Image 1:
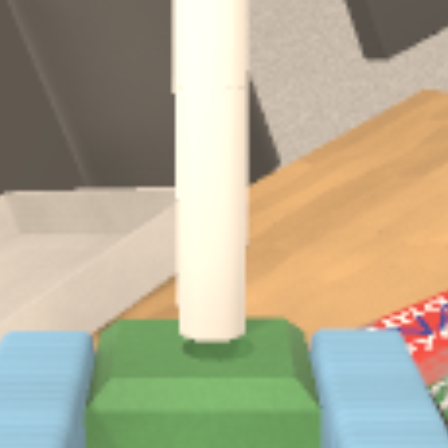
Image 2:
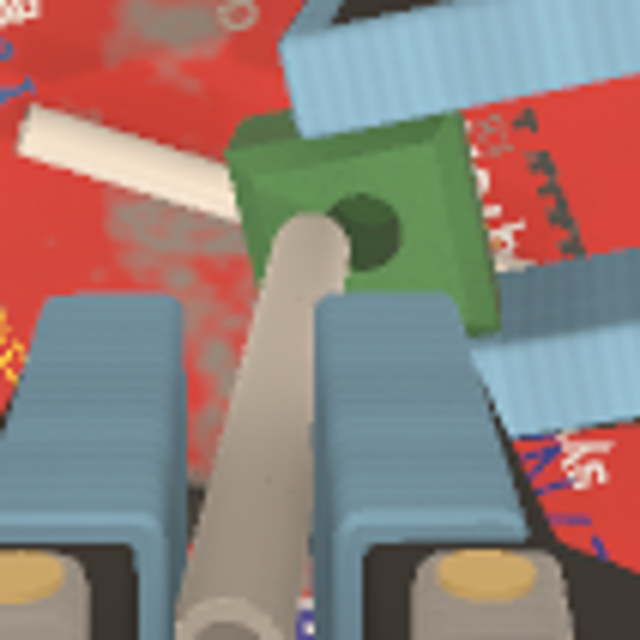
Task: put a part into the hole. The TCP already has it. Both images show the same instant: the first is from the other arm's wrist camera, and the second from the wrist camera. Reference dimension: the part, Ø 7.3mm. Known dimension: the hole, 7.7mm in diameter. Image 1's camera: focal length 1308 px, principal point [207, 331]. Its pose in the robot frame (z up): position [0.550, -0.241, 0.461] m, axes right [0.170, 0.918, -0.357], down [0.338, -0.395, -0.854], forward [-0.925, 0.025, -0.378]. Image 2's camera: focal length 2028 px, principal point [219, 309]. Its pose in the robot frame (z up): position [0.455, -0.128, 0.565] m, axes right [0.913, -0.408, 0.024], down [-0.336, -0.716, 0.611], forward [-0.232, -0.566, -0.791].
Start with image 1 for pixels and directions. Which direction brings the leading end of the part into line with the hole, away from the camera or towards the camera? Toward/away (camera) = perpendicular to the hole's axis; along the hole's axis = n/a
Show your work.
Image 1: tip at [212, 329], hole at [218, 347]
Image 2: tip at [311, 249], hole at [362, 233]
Let g be the gap along the axis, d the offset away from image 1's camera, and s the offset to the right in image 1
s ≈ -0.6 mm
In image 1 it looks 2.0 mm out along the axis: 0.93 g + 0.36 d = 2.0
In image 2 it looks -4.5 mm across the axis (right is positive): -0.92 d - 0.39 s = -4.5
Solving: g = 0.2 mm, d = 5.1 mm
Final answer: towards

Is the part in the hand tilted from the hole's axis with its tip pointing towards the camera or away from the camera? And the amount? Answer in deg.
1 deg away
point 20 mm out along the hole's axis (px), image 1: [218, 159]
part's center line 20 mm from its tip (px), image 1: [210, 147]
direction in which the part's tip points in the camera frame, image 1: [0.01, 0.93, 0.36]
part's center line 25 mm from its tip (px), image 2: [293, 335]
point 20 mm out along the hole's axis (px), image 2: [348, 298]
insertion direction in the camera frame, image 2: [0.12, -0.32, 0.94]
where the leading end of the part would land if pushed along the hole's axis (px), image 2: [311, 249]
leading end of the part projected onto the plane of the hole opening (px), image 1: [212, 331]

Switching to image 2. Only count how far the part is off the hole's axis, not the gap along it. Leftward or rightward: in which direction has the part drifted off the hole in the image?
Leftward

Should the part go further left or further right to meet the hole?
right
